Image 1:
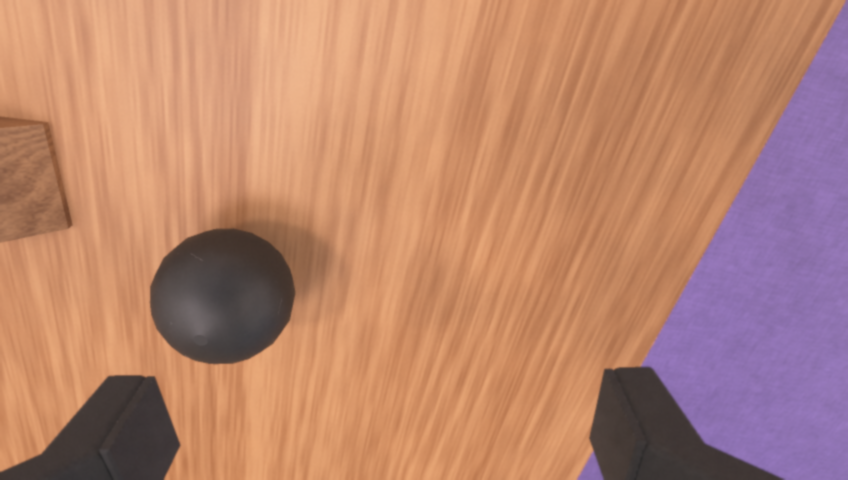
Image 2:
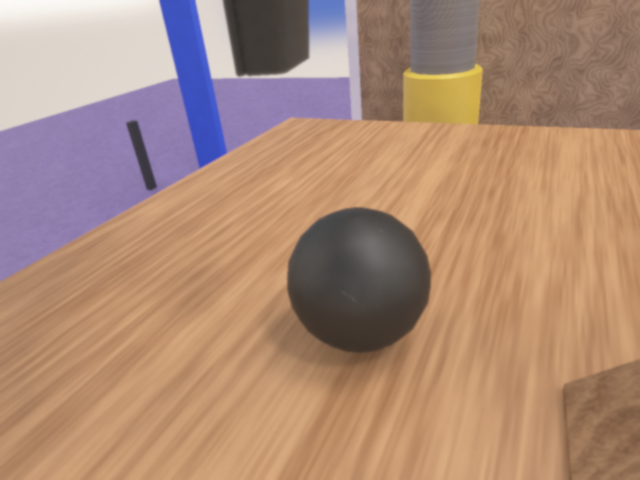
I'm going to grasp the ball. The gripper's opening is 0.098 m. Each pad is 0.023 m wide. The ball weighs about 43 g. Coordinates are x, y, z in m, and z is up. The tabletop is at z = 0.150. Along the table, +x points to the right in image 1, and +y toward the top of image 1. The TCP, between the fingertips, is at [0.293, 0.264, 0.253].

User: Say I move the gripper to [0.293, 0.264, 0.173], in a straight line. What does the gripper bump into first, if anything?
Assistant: The ball

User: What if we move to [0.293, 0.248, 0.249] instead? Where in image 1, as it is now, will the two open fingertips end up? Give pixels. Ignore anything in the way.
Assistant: [196, 441] and [582, 434]

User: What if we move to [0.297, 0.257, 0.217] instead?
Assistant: [243, 333] and [570, 328]

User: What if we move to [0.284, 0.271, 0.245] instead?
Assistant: [140, 365] and [553, 358]
